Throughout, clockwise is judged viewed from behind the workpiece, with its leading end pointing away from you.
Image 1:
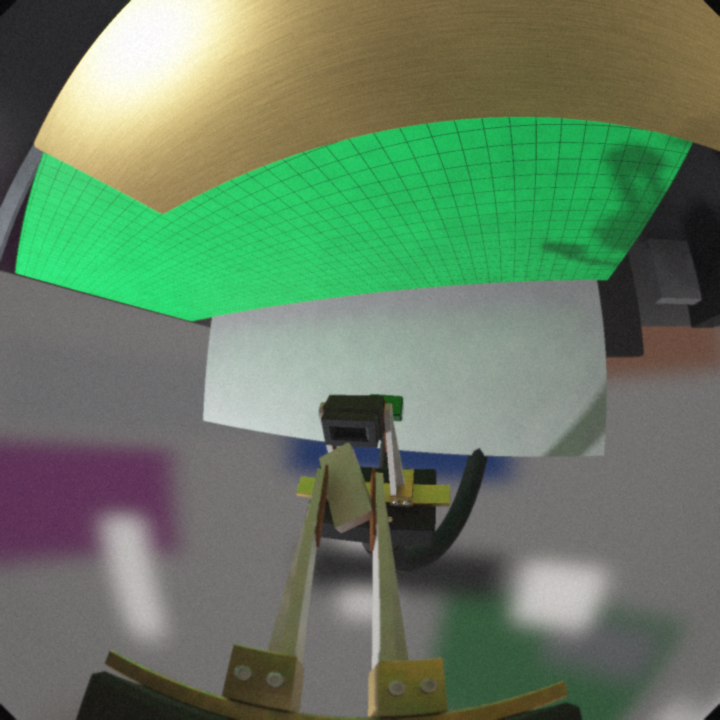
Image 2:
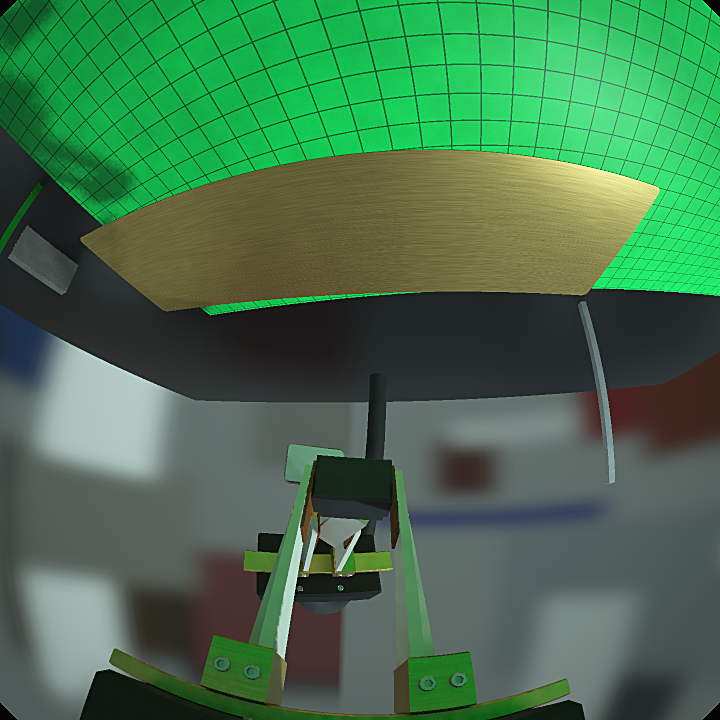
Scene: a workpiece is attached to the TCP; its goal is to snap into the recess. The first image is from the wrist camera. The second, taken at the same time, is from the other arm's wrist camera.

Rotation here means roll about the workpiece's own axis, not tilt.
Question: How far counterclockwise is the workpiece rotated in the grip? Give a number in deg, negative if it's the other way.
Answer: 31
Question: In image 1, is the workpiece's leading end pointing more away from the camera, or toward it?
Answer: away
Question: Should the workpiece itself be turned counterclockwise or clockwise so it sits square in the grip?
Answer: clockwise
